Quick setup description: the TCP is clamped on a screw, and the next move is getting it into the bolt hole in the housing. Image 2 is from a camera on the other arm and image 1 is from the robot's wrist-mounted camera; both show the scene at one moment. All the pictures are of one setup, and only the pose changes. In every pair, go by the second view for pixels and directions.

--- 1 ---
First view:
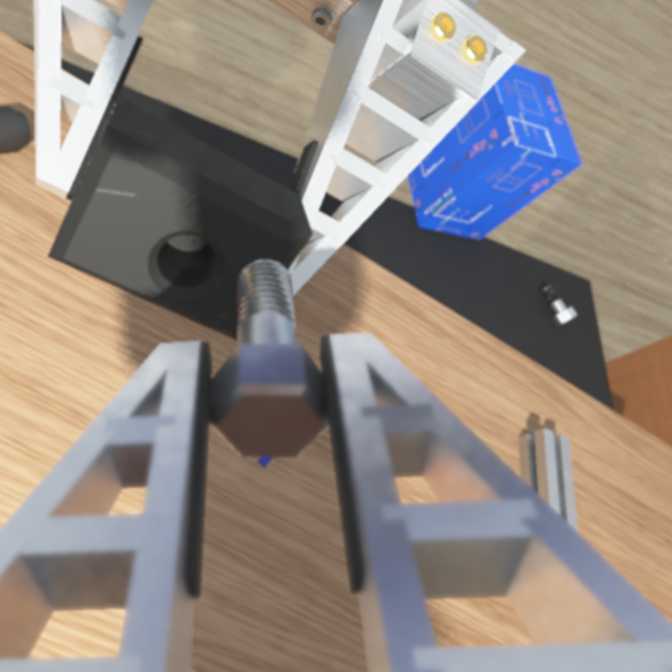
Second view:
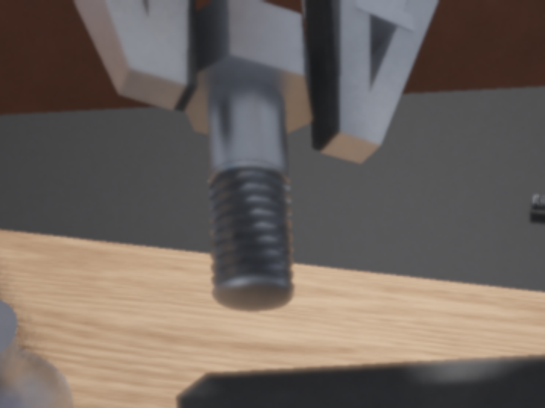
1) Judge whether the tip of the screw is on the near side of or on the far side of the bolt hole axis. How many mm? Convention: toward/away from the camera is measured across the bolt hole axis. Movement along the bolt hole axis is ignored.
6.0 mm to the near side
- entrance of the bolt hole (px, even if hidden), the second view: (357, 380)
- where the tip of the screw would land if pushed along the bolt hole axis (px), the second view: (257, 376)

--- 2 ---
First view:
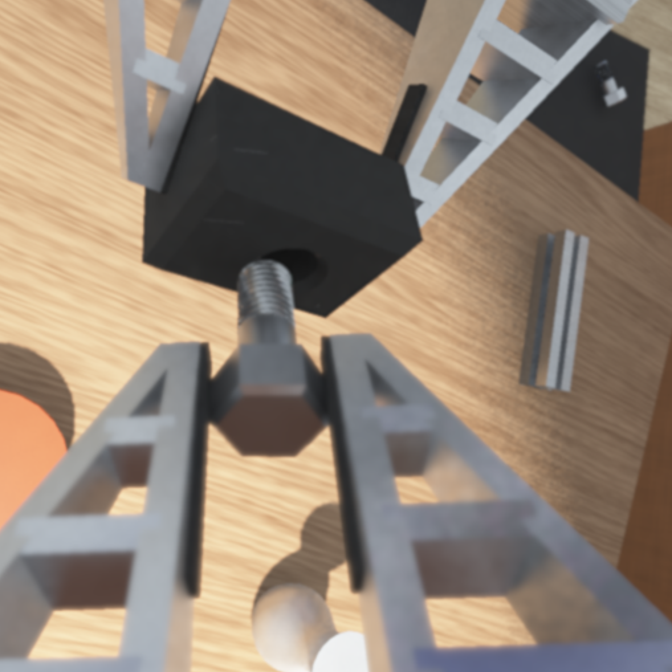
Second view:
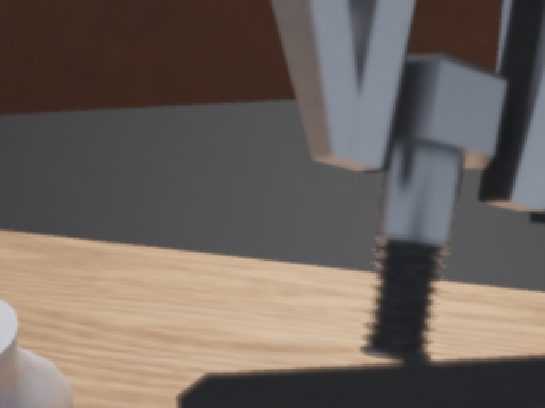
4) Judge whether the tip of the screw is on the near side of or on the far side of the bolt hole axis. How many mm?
0.5 mm to the far side
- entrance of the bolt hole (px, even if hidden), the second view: (357, 380)
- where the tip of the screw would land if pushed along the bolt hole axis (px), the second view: (396, 378)

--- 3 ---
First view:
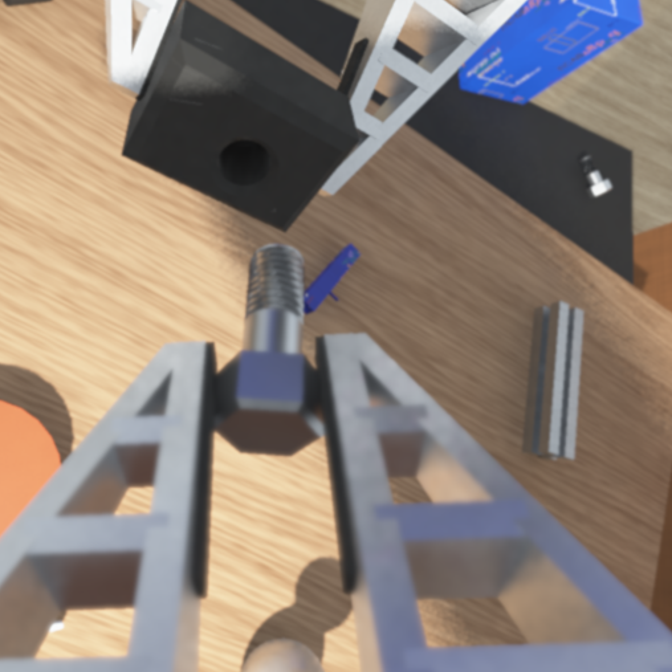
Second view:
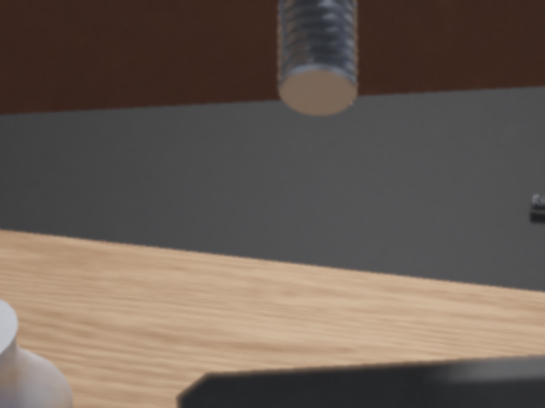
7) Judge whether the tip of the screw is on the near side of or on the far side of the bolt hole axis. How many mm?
4.5 mm to the near side
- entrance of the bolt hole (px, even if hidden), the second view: (357, 380)
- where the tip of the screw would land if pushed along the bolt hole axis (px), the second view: (331, 375)

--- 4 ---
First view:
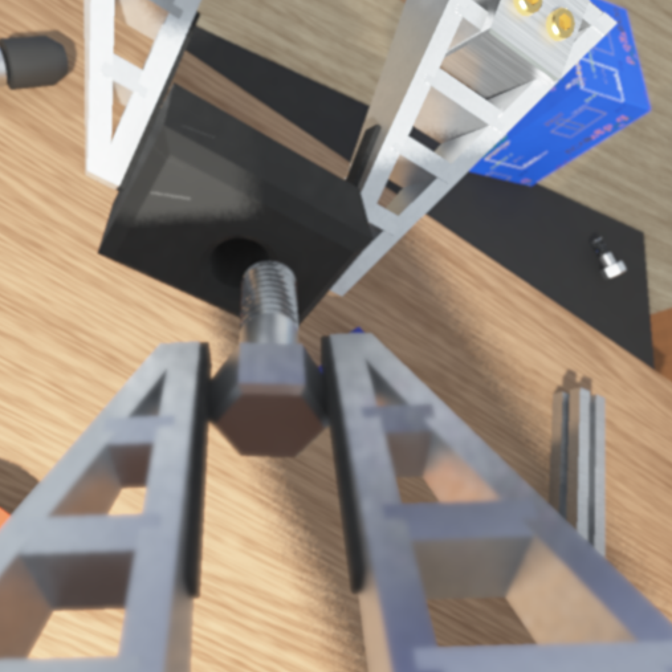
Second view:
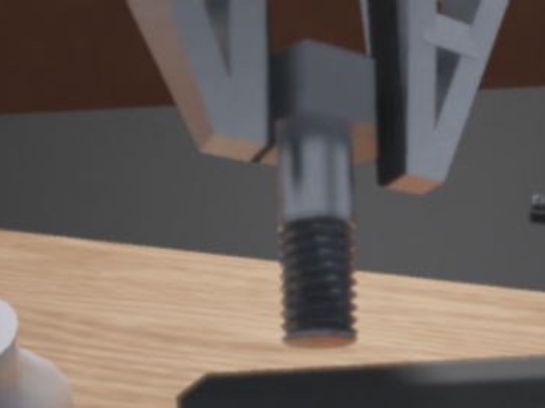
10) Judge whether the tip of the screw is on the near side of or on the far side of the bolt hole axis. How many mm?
2.3 mm to the near side
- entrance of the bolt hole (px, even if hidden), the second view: (357, 380)
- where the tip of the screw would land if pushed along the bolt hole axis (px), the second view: (321, 379)

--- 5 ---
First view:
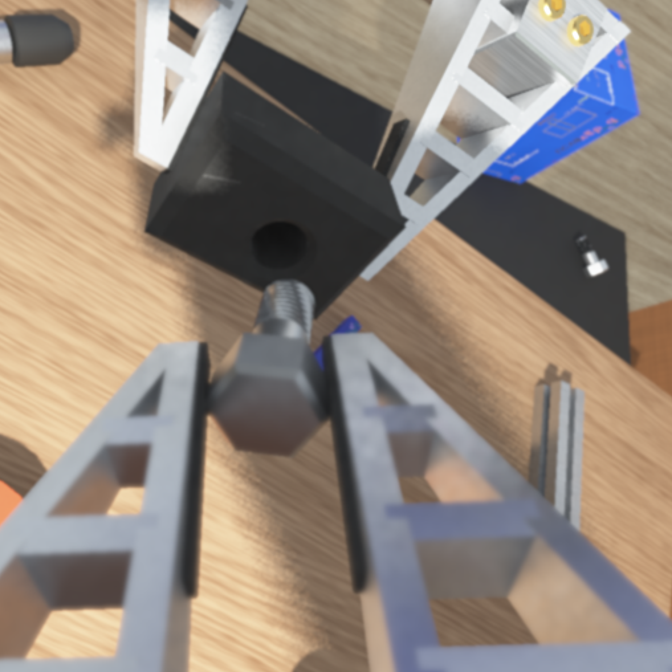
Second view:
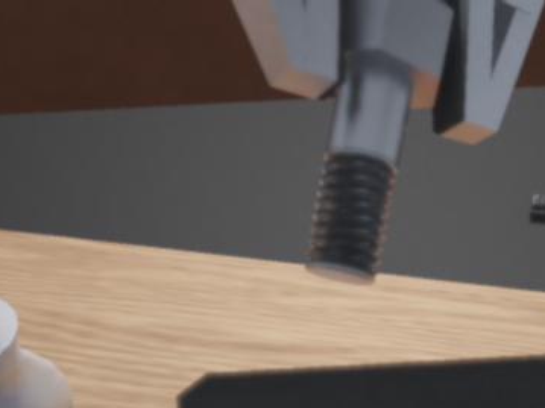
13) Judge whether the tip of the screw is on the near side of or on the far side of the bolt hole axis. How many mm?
0.7 mm to the far side
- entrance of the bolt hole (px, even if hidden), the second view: (357, 380)
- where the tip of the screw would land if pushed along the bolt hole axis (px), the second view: (344, 381)
